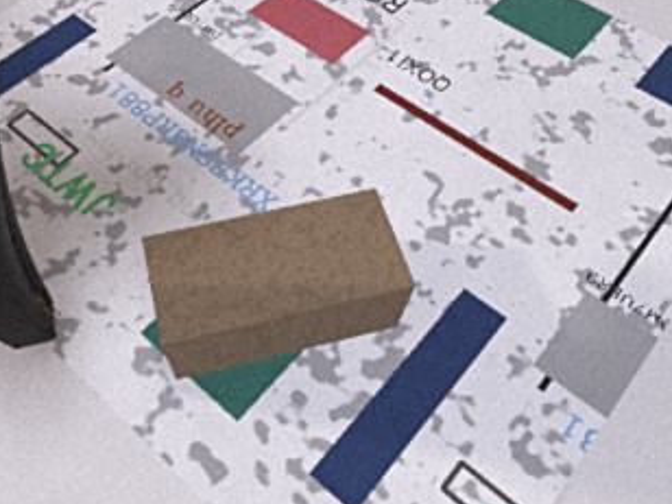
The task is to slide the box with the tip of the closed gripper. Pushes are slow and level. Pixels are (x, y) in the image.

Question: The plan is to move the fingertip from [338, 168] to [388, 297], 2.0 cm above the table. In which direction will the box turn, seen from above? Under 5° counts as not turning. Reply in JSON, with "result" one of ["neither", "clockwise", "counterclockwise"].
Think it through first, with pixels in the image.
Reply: In the image, it goes mostly down.
The center of mass is at [275, 284]. Projected to the push's height, it's at [275, 277].
The push's line passes right of the center of mass.
Pushing down, right of the center of mass, turns it clockwise.
Answer: {"result": "clockwise"}
